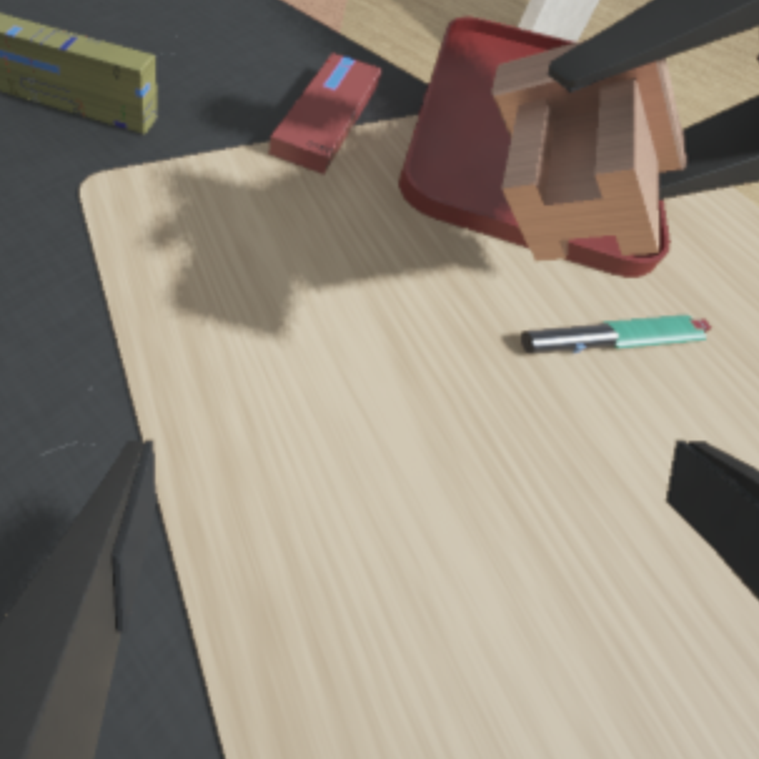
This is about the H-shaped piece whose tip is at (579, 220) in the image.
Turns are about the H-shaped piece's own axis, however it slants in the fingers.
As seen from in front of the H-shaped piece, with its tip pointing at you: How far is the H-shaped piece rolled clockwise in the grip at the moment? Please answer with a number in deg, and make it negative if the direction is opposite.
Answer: -15

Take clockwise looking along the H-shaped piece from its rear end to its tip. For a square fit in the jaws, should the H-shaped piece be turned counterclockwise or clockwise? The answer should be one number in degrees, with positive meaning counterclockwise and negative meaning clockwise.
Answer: 15

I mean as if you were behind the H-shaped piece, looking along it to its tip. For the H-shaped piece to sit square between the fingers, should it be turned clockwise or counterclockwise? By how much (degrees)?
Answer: Counterclockwise, 15°

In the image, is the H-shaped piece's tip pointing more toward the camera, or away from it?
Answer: Toward
